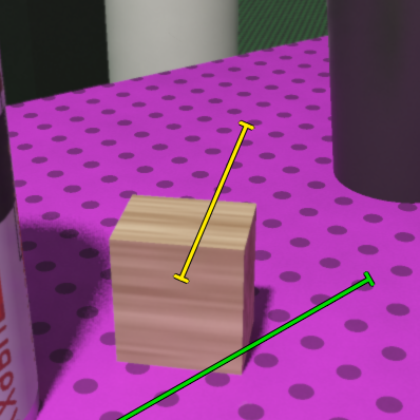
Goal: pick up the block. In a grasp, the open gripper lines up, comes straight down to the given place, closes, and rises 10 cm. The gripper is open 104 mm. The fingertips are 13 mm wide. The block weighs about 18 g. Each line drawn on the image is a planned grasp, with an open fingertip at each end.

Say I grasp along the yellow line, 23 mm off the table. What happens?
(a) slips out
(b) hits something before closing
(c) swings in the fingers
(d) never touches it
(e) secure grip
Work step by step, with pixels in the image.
Open fingertips: (181, 278) and (246, 125)
Way in: a finger hits the block at (154, 232).
Answer: b
